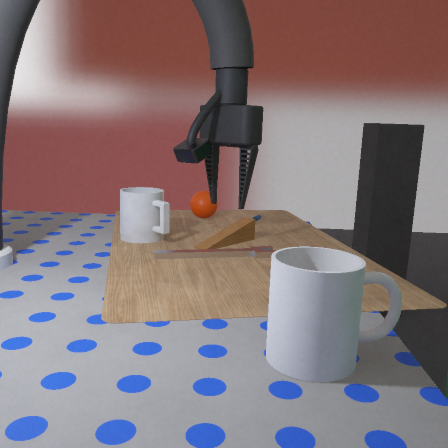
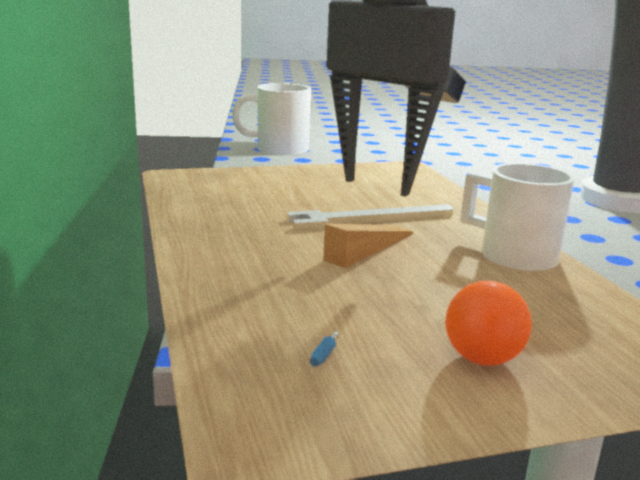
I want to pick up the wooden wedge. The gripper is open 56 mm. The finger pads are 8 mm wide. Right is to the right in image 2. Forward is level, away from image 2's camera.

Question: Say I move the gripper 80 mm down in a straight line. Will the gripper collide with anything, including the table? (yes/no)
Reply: yes
